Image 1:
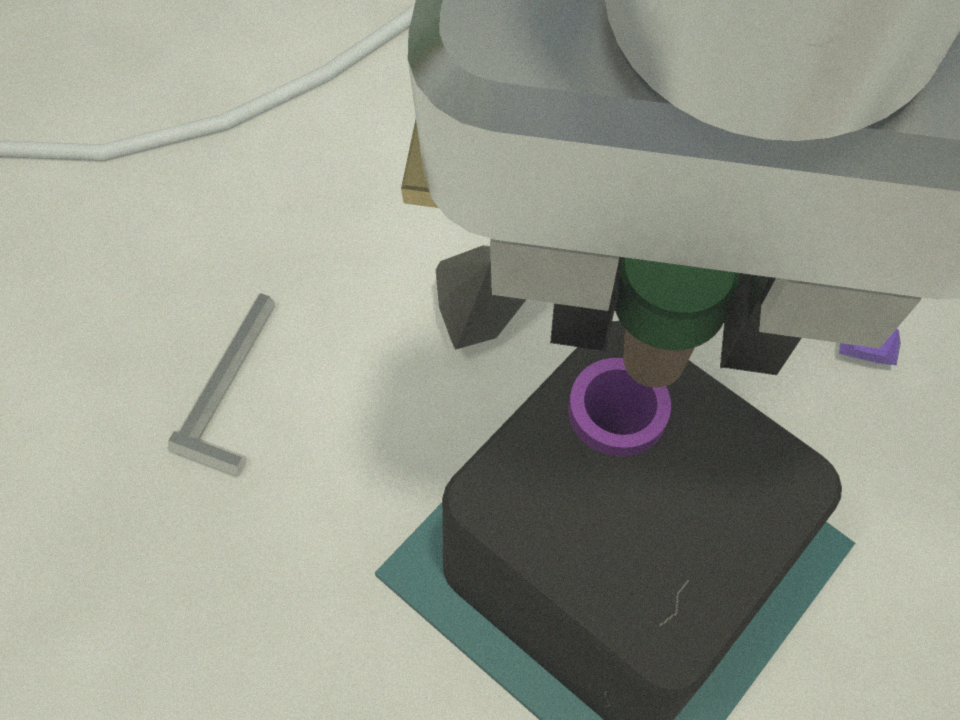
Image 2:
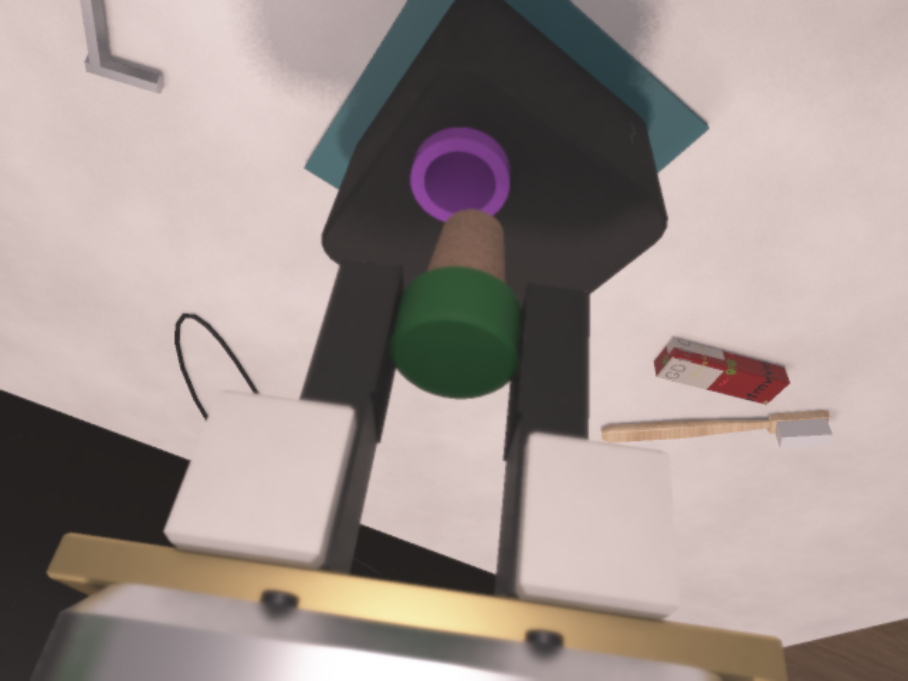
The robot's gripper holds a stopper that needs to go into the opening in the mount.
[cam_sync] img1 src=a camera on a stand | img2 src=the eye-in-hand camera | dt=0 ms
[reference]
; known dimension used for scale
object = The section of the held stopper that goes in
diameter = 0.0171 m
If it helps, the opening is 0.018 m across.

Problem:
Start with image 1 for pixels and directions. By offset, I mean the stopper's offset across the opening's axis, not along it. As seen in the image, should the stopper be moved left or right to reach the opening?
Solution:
Left
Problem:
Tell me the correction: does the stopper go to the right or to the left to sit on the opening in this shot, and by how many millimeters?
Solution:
To the left, 4.6 millimeters
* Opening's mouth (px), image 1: (620, 401)
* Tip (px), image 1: (653, 360)
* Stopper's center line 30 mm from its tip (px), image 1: (673, 288)
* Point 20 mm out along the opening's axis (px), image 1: (632, 361)
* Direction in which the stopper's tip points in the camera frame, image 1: [-0.01, 0.50, 0.87]
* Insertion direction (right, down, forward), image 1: [-0.03, 0.49, 0.87]
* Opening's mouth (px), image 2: (459, 184)
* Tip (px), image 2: (473, 234)
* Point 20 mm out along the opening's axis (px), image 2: (452, 233)
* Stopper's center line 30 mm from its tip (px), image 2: (458, 330)
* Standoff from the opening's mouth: 20.7 mm
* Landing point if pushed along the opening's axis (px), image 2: (479, 183)
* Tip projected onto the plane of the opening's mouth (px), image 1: (640, 402)
